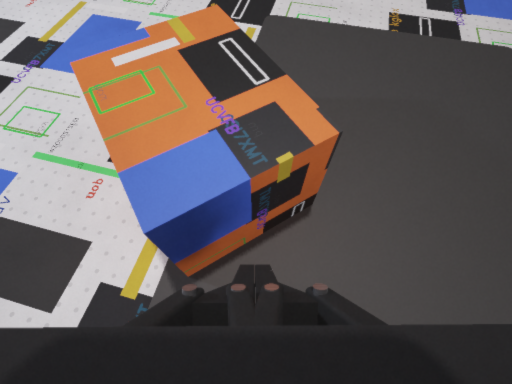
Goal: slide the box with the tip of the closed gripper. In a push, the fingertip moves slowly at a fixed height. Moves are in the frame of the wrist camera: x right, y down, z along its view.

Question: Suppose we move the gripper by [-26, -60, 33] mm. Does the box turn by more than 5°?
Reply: No.

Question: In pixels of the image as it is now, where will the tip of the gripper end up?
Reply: [207, 155]

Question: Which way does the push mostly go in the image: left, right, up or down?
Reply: up

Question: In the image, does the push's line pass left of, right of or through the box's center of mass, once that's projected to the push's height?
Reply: Through it

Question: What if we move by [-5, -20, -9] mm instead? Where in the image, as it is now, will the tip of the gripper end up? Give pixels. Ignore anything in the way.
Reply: [242, 246]

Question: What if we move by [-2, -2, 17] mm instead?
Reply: [251, 273]
